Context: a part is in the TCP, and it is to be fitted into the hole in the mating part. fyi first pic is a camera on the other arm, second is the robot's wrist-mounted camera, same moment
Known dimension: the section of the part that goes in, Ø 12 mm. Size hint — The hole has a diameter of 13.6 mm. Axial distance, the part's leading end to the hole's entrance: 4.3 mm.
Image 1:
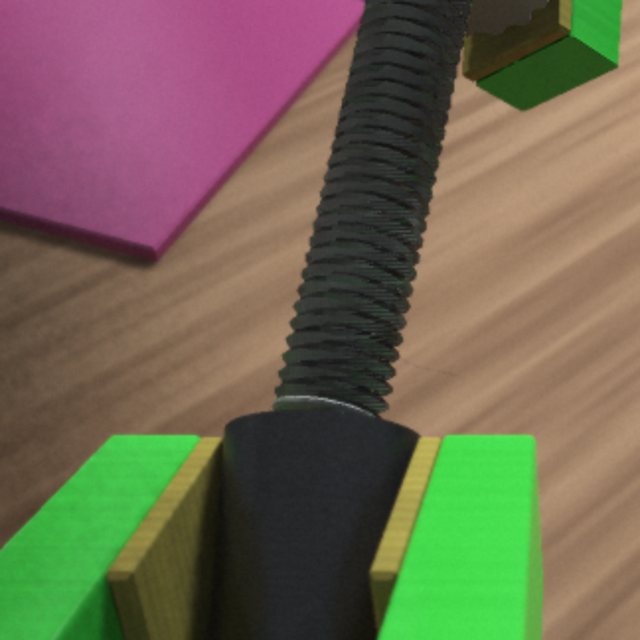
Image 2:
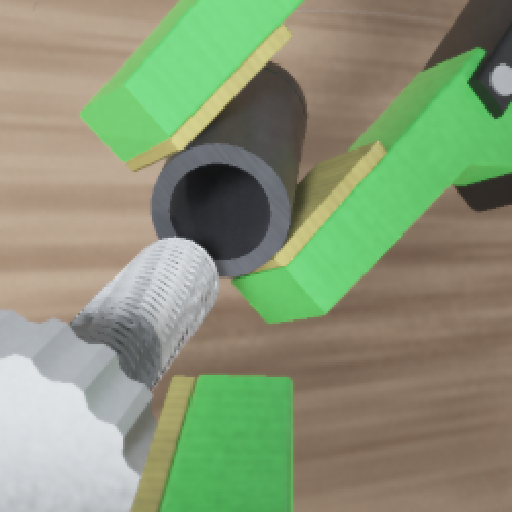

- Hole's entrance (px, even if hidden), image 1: [326, 437]
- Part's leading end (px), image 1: [327, 421]
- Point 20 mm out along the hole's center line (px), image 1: [337, 245]
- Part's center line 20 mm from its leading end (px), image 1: [365, 248]
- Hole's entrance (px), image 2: [220, 212]
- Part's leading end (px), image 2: [177, 279]
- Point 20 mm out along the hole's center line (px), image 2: [201, 270]
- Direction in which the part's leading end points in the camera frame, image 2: [0.16, -0.41, 0.90]
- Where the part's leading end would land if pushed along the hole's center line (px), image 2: [181, 266]
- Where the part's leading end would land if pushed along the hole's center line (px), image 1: [325, 461]

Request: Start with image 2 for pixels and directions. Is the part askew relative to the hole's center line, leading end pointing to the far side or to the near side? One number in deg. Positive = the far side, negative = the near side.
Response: 3

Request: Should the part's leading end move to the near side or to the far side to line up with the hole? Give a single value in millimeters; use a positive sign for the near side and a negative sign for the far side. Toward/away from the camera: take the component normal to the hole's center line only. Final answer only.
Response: 9.3

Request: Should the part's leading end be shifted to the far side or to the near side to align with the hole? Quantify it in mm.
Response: 9.3 mm to the near side

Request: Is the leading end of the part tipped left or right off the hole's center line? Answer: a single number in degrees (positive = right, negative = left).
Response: 8

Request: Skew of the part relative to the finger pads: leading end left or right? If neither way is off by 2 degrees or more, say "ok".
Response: Right
